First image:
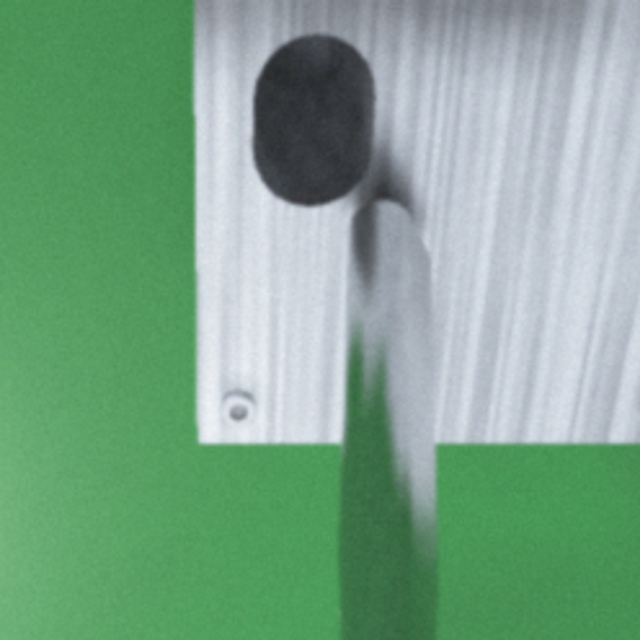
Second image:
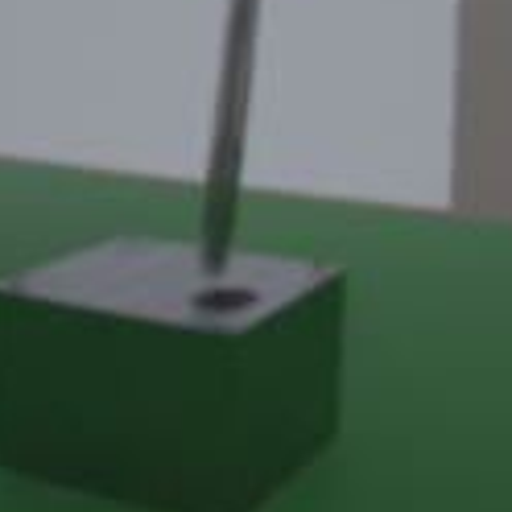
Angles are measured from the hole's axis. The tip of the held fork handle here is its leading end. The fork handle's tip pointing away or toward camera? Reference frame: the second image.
toward
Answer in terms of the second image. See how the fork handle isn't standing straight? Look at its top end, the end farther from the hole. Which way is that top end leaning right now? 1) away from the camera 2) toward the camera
1
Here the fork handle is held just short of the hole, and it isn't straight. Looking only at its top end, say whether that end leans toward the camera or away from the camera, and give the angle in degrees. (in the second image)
Away from the camera, 3°
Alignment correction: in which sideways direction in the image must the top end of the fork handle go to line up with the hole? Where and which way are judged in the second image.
Left
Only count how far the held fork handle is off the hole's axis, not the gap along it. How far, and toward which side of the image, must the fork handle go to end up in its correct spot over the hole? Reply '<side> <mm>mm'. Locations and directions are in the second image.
right 3.4mm
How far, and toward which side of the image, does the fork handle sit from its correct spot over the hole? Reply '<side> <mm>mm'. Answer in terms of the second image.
left 3.4mm
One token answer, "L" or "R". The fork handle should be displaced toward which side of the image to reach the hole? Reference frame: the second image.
R
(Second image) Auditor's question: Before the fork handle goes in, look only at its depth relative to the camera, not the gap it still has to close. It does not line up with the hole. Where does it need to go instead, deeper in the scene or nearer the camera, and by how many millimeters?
Nearer the camera, 15.0 mm
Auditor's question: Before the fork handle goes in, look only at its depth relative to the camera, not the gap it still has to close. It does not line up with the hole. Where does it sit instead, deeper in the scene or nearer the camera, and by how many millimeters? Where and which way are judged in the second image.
Deeper in the scene, 15.0 mm
